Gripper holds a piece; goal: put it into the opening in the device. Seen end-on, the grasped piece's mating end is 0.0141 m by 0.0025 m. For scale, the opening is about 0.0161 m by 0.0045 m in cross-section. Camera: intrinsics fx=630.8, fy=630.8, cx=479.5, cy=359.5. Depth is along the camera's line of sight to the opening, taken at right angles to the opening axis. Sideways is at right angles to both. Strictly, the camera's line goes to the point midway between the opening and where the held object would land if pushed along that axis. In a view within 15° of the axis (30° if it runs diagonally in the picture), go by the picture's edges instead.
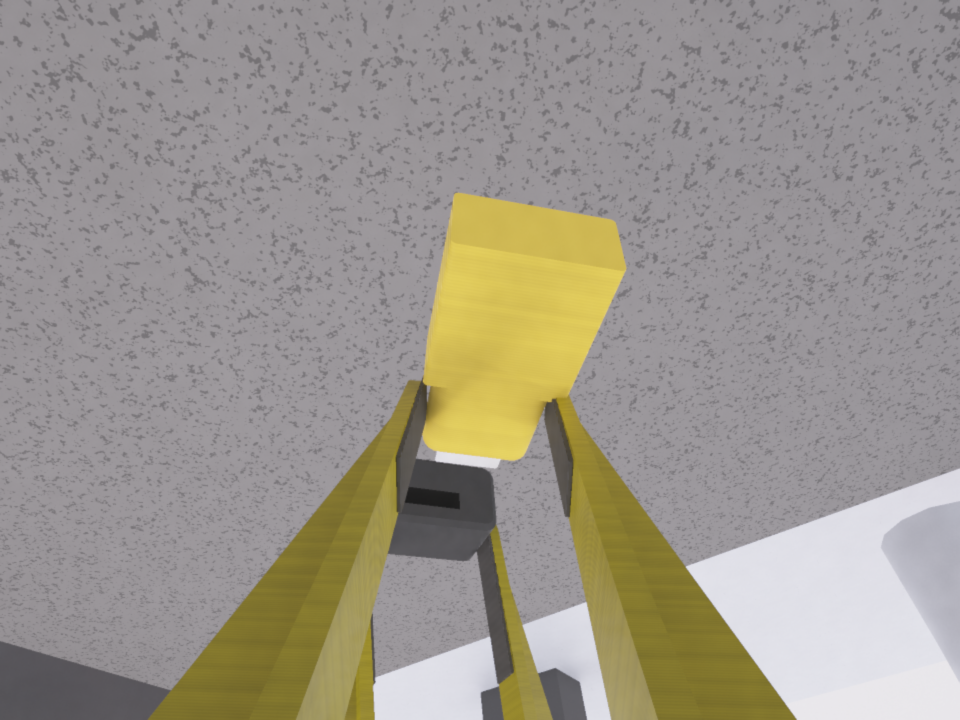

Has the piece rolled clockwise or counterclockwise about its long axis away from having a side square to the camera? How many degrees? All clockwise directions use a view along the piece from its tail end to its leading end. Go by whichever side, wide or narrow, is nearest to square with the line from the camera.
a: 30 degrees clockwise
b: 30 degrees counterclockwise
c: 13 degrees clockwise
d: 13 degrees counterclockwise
d

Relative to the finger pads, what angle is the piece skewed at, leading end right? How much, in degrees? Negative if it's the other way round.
-10

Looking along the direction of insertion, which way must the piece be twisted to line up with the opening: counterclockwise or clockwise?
counterclockwise

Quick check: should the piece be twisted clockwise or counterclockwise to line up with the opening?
counterclockwise

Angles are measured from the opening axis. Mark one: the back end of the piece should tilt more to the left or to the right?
right

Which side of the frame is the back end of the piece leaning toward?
Left

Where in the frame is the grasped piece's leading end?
(466, 460)

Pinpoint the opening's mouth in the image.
(428, 497)

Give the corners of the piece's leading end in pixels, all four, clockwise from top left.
(436, 452), (495, 459), (495, 468), (436, 461)

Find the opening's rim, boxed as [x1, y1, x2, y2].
[395, 485, 460, 509]

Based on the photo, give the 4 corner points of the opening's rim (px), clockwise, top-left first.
(396, 485), (459, 493), (460, 509), (395, 501)

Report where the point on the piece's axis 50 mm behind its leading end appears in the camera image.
(518, 294)

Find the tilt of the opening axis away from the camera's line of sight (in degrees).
33 degrees

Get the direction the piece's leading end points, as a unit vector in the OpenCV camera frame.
[-0.19, 0.67, 0.72]

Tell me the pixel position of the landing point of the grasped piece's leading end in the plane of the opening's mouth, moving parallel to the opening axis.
(442, 500)

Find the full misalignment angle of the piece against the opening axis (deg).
8 degrees
